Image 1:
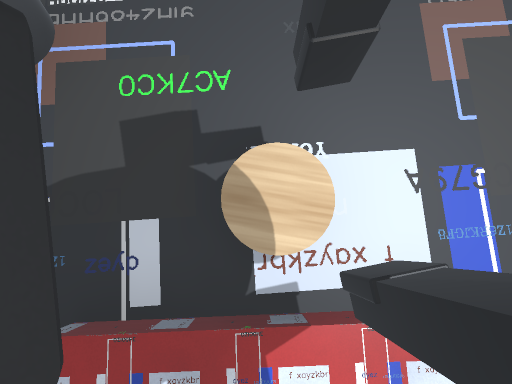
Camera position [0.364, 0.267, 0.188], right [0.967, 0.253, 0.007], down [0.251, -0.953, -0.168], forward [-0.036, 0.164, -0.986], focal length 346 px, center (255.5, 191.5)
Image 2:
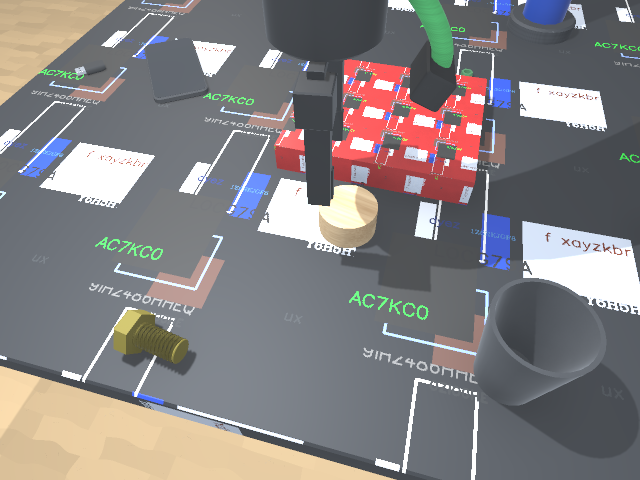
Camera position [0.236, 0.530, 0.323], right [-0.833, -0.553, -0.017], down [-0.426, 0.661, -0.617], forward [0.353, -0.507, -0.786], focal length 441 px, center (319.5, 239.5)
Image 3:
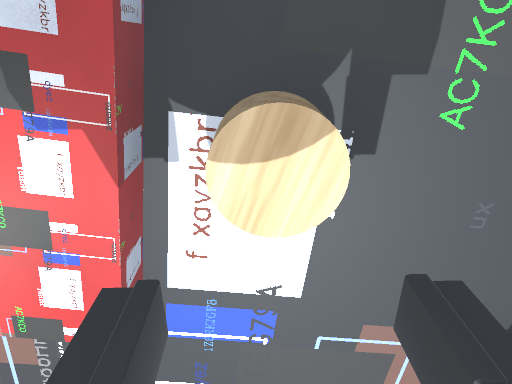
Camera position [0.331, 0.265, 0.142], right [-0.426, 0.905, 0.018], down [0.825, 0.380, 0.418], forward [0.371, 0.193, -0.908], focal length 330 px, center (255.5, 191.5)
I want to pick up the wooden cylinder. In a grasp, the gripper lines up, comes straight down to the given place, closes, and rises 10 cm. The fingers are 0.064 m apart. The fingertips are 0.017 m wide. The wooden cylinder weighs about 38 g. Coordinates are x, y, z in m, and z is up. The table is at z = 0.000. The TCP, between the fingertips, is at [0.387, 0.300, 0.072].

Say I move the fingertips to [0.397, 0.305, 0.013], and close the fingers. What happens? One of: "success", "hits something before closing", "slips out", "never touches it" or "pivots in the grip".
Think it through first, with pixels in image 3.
Open fingertips: [198, 227] and [340, 224]
Their height above the table: 0.013 m
Way in: clear.
The fingers overlap it by 0.015 m from their tips.
They meet a corner or a slope.
That's too steep for friction to hold.
Answer: slips out
